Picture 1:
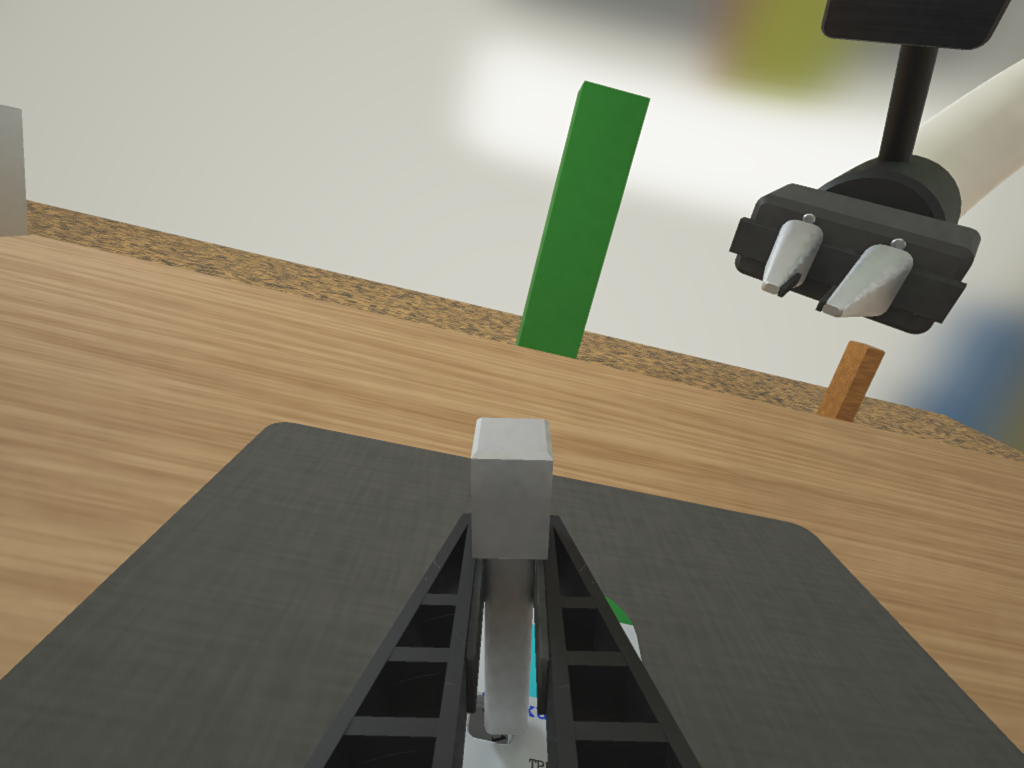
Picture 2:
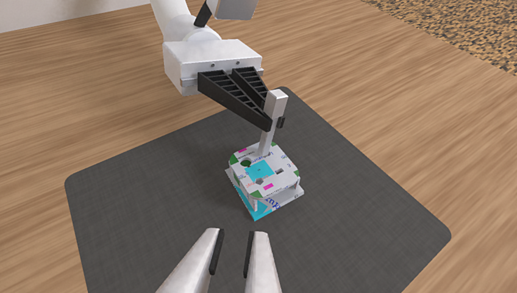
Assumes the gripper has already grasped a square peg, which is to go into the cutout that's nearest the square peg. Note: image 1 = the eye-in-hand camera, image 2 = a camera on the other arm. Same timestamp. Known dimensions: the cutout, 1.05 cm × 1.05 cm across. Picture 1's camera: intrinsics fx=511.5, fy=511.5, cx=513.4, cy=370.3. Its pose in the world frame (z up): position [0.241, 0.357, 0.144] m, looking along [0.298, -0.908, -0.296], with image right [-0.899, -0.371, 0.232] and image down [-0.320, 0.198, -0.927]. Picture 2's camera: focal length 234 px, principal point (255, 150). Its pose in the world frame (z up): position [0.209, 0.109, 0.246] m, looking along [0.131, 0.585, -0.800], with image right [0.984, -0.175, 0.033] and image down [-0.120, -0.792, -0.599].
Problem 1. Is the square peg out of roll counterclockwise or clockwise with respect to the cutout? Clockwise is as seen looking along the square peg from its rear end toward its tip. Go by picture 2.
counterclockwise
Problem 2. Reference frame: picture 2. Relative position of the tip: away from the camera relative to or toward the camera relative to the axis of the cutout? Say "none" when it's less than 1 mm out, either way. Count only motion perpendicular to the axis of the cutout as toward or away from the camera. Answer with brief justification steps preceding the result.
Picture 2: tip at (262, 152), cutout at (264, 153)
Picture 1: tip at (506, 712), cutout at (491, 717)
Let g be the gap along the axis, d the offset away from picture 2's camera, and s the offset to the right in picture 2
s ≈ -2.5 mm
In picture 2 it looks 0.3 mm out along the axis: 0.64 g + 0.77 d + 0.01 s = 0.3
In picture 1 it looks 2.1 mm out along the axis: 0.58 g - 0.76 d + 0.29 s = 2.1
Solving: g = 2.6 mm, d = -1.7 mm
Answer: toward
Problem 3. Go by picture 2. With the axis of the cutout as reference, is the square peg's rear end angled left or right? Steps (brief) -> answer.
Tip at (262, 152)
50 mm back along its center line: (272, 116)
If it were straight, that would be at (263, 119)
The difference has a component of 8.2 px right
At about 1.01 px/mm, that's 8.2 / 1.01 = 8.1 mm
Its rear end leans asin(8.1 / 50) = 9° that way, so its tip points left
Answer: right
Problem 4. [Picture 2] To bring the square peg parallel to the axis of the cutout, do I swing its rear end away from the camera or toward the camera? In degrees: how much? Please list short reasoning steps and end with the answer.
If it were straight, the square peg would be seen about 40° from end-on
It's seen about 48° from end-on
Its rear end leans 48 - 40 = 8° away from the camera, so its tip points toward the camera
Answer: 8° toward
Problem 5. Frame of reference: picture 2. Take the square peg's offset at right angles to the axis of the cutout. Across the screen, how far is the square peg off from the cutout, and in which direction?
2.5 mm to the left
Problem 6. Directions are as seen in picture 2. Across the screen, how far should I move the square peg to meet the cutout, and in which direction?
2.5 mm to the right
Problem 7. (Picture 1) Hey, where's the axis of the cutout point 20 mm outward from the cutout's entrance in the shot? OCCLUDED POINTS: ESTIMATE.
(510, 659)
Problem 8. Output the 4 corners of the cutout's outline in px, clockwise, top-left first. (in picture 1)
(473, 692), (514, 701), (511, 744), (467, 735)
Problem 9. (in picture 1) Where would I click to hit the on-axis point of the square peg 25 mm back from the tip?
(508, 637)
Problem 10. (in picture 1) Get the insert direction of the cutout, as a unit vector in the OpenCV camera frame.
[-0.23, 0.90, 0.36]
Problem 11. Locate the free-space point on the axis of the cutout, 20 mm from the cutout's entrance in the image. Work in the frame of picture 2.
(265, 141)
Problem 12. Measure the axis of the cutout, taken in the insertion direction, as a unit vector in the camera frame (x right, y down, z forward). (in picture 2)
[0.00, 0.65, 0.76]
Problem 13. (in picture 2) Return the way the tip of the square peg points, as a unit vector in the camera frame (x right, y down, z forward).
[-0.17, 0.73, 0.67]
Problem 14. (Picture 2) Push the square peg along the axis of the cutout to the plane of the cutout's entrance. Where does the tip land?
(262, 154)
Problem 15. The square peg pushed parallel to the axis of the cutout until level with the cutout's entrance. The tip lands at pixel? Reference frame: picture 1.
(504, 719)
